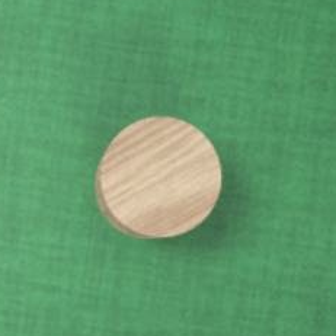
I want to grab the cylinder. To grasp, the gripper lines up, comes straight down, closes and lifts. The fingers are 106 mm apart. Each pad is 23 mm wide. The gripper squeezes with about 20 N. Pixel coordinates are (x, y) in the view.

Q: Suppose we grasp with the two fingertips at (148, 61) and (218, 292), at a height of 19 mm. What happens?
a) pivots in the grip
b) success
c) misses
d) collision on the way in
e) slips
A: b
